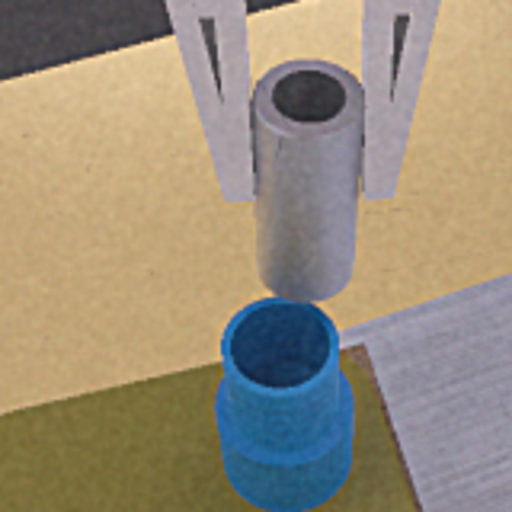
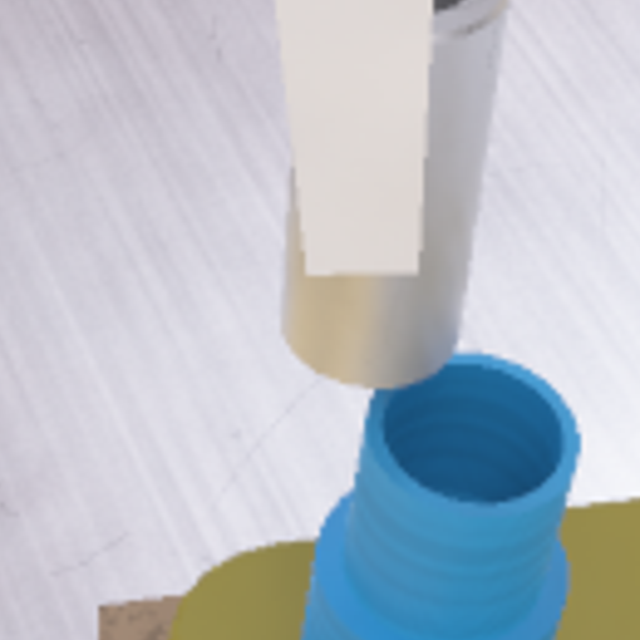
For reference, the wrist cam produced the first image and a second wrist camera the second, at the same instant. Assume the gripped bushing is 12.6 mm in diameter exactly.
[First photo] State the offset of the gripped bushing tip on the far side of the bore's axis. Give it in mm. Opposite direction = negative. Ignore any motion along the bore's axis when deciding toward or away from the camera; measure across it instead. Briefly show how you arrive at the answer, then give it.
The first photo: leading end at [305, 263], bore at [280, 345]
The second photo: leading end at [370, 322], bore at [473, 432]
Let g be the gap along the axis, d the offset away from the first photo's camera, and s the offset to the right in the first photo
s ≈ 3.7 mm
In the first photo it looks 10.3 mm out along the axis: 0.53 g + 0.85 d - 0.02 s = 10.3
In the second photo it looks 5.8 mm out along the axis: 0.66 g - 0.17 d + 0.73 s = 5.8
Solving: g = 6.8 mm, d = 8.0 mm
So: +8.0

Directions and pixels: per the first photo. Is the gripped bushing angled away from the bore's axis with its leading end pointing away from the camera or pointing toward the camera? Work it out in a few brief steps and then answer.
If it were straight, the gripped bushing would be seen about 36° from end-on
It's seen about 38° from end-on
Its back end leans 38 - 36 = 2° away from the camera, so its leading end points toward the camera
So: toward

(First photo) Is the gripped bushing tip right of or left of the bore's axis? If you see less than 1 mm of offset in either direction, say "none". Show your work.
Leading end at [305, 263], bore at [280, 345]
Gap along the axis ≈ 6.6 mm
Pushed straight in, it lands at [306, 293]
Its miss has a component of 28.4 px right
Scale that way ≈ 7.58 px/mm
Offset = 28.4 / 7.58 = 3.7 mm
So: right

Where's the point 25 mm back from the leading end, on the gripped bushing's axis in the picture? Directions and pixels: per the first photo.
[308, 126]

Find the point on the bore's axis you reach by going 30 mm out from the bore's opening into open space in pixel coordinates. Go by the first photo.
[270, 200]

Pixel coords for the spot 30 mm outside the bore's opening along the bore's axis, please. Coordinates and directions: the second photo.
[546, 115]

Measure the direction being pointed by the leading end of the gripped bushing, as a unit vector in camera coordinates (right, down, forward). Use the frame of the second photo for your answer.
[-0.10, 0.64, 0.76]

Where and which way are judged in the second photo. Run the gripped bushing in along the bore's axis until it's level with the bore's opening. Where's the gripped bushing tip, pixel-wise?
[359, 386]

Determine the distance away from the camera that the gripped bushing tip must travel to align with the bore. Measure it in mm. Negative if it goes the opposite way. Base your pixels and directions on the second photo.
-2.2

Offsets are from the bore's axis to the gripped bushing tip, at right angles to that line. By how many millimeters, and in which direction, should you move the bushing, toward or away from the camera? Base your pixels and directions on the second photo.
2.2 mm toward the camera

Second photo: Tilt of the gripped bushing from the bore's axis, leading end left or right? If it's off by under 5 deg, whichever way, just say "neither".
neither
